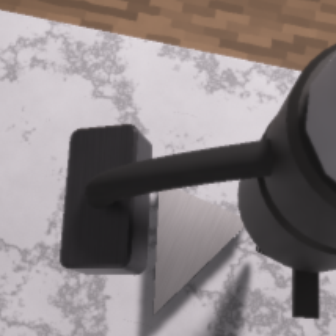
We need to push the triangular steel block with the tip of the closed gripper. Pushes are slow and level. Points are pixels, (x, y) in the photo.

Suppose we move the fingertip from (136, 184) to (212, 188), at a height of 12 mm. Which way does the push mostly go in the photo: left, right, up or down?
right

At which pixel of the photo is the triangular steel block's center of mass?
(186, 240)

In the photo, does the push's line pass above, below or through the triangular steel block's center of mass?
Above it

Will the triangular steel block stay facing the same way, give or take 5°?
No.
